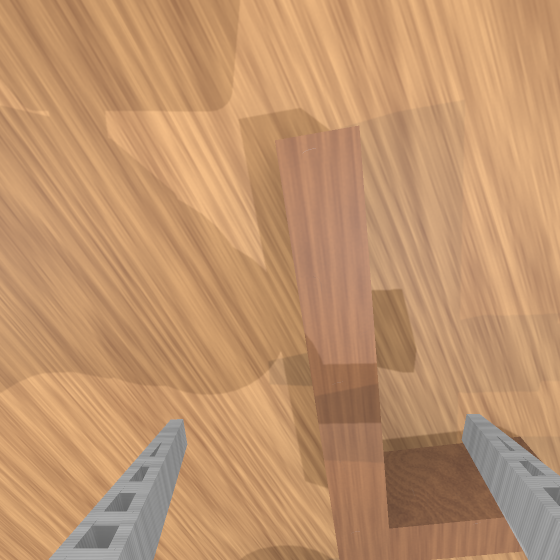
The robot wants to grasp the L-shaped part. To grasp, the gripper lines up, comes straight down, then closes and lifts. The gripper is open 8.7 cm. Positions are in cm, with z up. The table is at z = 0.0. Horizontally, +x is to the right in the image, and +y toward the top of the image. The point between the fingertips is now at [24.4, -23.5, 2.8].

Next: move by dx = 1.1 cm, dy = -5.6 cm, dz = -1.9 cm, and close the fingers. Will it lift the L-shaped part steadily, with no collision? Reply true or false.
false
